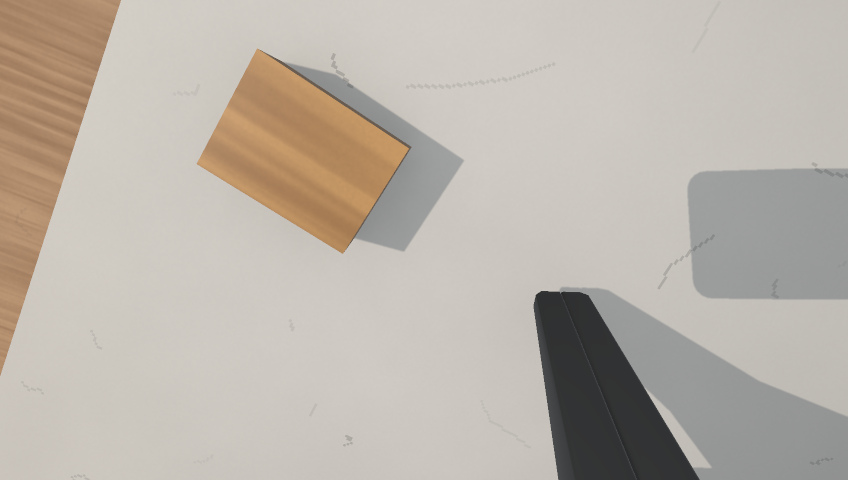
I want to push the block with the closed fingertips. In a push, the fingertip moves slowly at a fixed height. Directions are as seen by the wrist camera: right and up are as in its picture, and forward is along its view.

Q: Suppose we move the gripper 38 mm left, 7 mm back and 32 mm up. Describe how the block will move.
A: It slides, and turns counterclockwise by about 15° (seen from above).
